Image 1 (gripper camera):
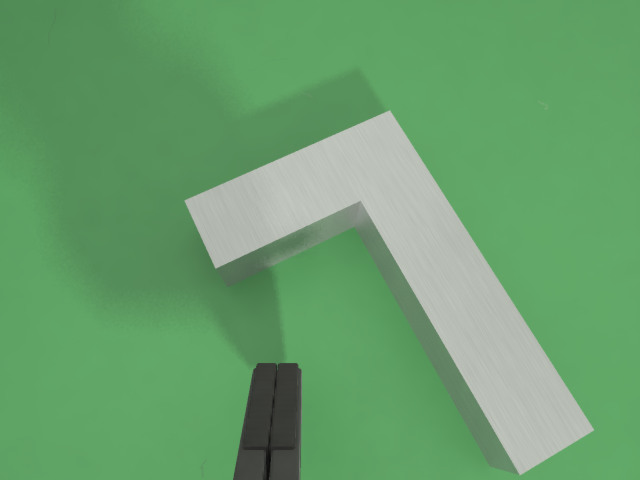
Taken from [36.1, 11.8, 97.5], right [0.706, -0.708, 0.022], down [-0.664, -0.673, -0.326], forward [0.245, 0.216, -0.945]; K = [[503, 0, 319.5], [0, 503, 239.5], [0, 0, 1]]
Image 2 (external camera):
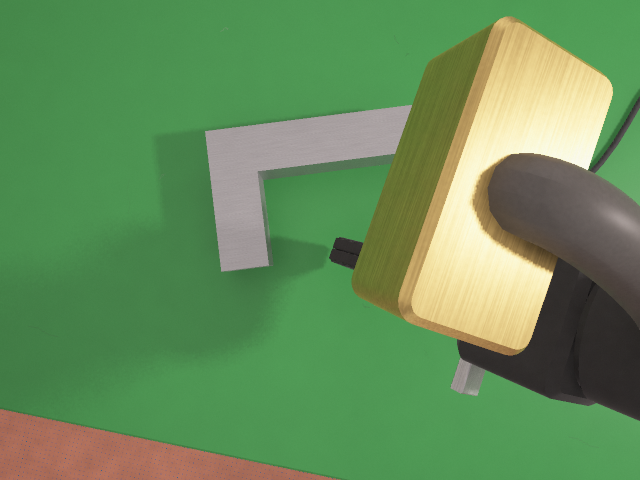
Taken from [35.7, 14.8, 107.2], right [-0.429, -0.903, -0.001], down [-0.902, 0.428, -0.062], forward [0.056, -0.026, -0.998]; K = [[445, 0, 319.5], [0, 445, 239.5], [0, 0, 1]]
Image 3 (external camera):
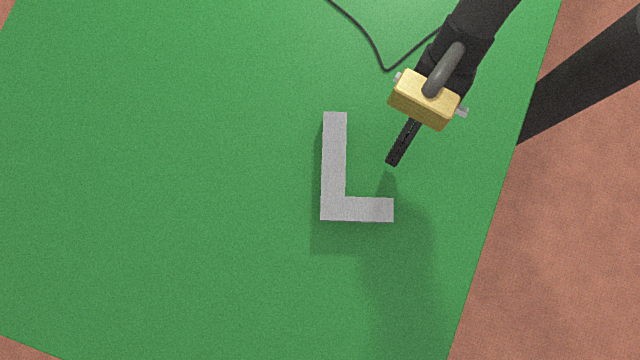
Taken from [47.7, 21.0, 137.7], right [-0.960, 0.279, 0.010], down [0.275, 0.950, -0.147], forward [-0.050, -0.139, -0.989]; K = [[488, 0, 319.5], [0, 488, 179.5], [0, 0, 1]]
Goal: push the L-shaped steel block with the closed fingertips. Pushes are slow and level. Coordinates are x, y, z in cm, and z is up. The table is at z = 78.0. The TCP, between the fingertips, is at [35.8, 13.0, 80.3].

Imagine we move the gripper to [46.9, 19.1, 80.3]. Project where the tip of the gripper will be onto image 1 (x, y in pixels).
[372, 81]

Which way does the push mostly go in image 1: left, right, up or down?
up

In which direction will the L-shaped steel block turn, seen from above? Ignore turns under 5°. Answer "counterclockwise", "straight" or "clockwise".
clockwise
